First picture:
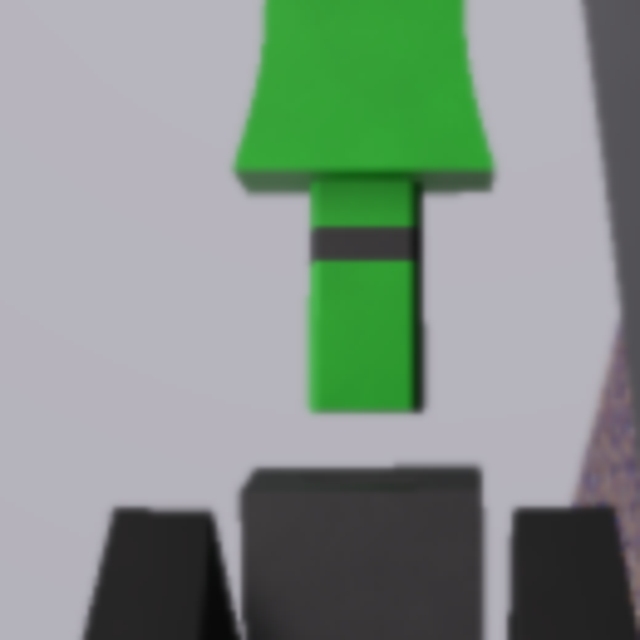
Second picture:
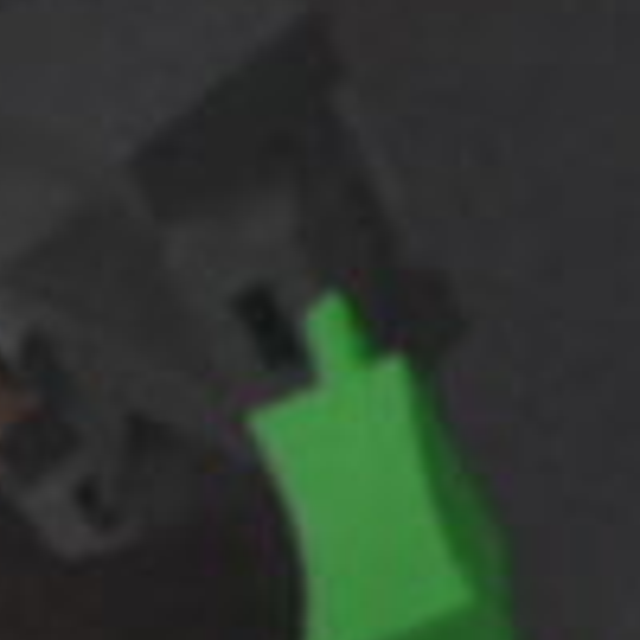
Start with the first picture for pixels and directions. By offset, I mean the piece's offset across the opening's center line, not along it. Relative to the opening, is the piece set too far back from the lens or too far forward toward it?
Too far back from the lens, 5 mm.
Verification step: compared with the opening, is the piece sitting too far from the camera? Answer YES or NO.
YES
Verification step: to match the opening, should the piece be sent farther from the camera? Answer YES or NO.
NO
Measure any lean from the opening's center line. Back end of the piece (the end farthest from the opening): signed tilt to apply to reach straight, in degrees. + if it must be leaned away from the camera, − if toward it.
-9.9°
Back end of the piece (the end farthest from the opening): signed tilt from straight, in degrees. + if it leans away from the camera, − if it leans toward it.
9.9°
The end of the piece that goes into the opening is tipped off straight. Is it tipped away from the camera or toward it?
toward
